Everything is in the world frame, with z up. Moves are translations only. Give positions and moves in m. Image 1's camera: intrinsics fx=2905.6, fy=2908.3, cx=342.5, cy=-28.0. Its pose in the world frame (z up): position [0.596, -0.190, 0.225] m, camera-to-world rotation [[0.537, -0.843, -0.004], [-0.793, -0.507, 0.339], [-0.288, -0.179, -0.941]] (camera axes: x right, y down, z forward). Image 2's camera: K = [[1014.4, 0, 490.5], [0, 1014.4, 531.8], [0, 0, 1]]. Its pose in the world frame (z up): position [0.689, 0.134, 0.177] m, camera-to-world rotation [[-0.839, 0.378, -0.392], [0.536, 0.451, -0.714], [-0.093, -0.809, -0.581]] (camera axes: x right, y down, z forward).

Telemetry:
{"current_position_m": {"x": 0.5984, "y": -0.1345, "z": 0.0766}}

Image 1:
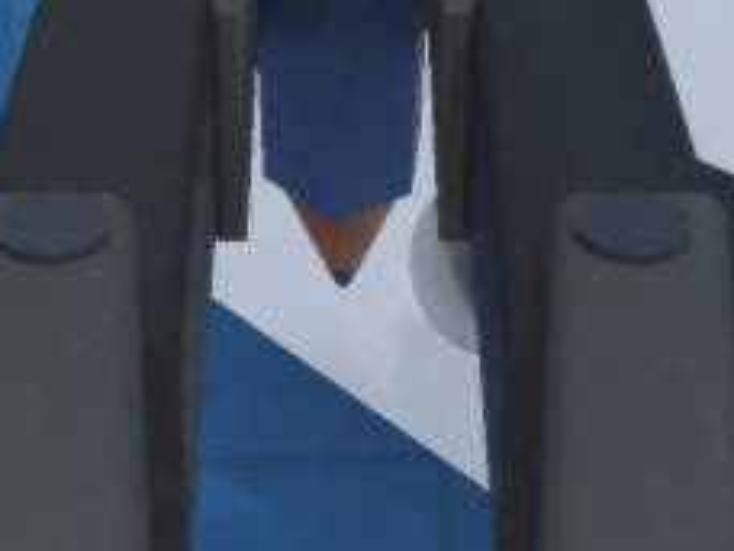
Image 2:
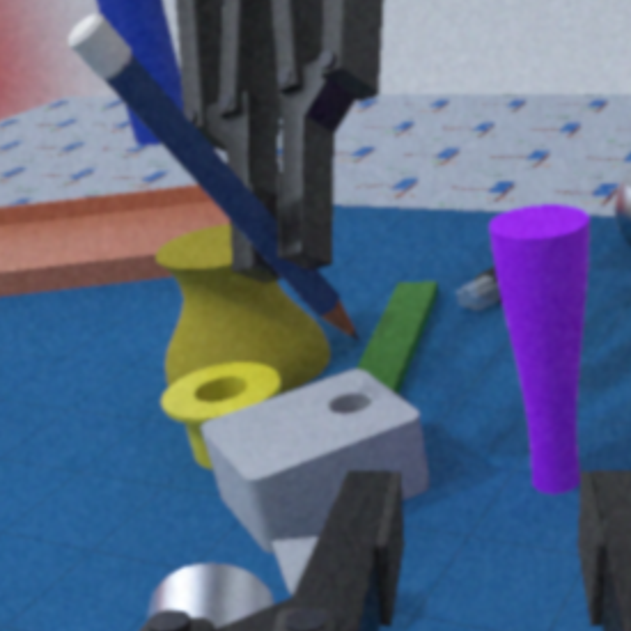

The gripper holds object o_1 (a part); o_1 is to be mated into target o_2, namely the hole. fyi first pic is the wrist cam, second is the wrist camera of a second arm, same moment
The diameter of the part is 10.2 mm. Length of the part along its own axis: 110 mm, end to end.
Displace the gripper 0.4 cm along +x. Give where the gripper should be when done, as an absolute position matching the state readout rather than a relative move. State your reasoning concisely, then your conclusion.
Now at {"x": 0.5984, "y": -0.1345, "z": 0.0766}
Move by {"x": 0.0040, "y": 0.0000, "z": 0.0000}
x: 0.5984 + 0.0040 = 0.6024
y: -0.1345 + 0.0000 = -0.1345
z: 0.0766 + 0.0000 = 0.0766
Answer: {"x": 0.6024, "y": -0.1345, "z": 0.0766}
